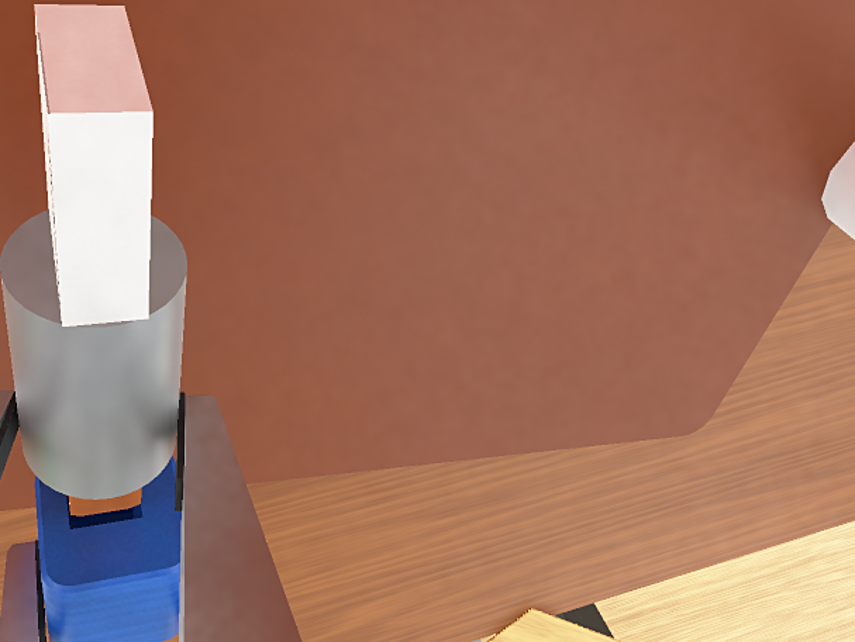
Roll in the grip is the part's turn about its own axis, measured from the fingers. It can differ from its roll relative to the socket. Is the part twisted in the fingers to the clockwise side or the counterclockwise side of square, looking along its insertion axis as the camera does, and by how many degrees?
the counterclockwise side, 11 degrees
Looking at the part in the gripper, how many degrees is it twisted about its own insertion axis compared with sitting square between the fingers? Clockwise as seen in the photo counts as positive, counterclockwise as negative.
-11°
